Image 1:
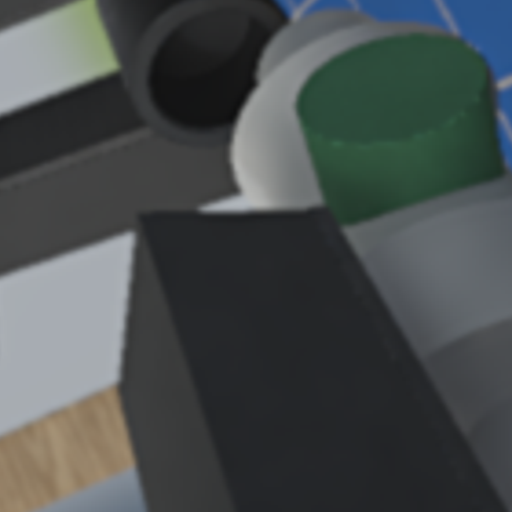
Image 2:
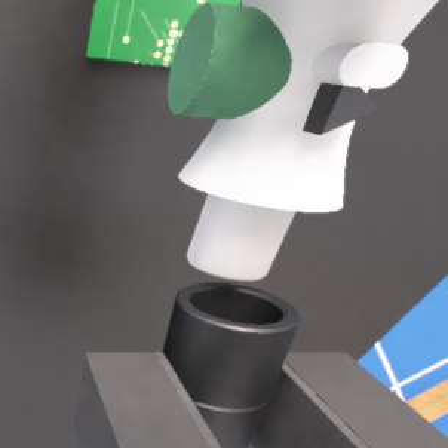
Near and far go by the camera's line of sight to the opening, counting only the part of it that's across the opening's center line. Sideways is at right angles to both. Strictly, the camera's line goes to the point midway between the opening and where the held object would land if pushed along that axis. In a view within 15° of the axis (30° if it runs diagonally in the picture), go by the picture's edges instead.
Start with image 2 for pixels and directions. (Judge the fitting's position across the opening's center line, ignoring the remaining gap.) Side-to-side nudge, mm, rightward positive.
3.5 mm
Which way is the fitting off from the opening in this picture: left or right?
left
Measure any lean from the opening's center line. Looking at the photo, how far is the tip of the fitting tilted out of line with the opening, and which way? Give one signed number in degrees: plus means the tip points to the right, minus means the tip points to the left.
-5°
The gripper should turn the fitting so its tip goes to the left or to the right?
So the tip goes to the right.
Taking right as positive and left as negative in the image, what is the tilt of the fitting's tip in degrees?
-5°
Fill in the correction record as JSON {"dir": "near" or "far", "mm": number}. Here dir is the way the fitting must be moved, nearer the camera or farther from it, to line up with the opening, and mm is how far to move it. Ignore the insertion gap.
{"dir": "near", "mm": 10.0}
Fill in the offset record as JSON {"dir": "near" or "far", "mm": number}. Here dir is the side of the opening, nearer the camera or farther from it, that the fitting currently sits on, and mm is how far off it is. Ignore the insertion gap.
{"dir": "far", "mm": 10.0}
